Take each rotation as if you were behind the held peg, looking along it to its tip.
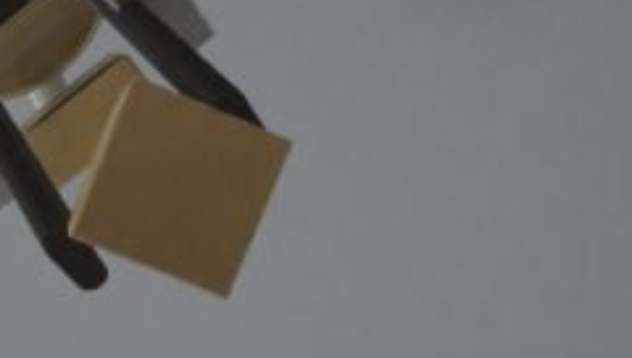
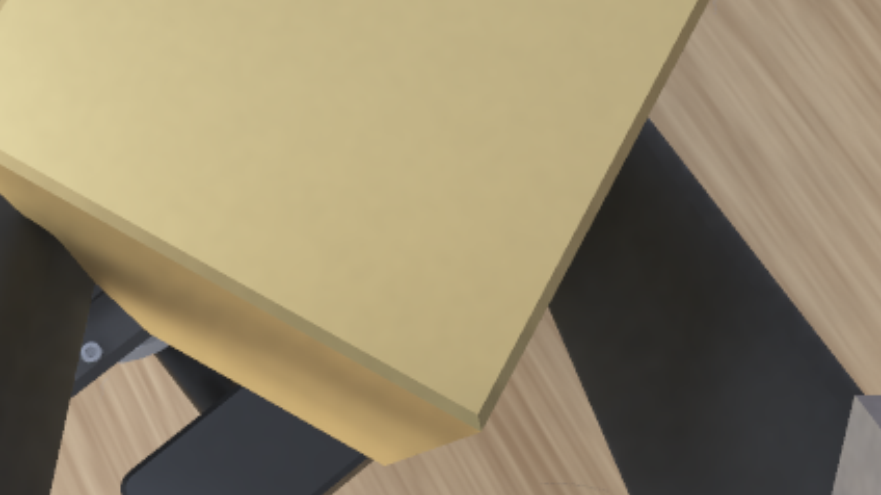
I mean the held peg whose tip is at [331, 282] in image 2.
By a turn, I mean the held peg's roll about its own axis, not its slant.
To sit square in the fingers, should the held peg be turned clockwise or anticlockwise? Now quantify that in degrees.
29° anticlockwise
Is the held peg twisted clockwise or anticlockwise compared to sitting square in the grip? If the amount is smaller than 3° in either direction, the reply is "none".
clockwise
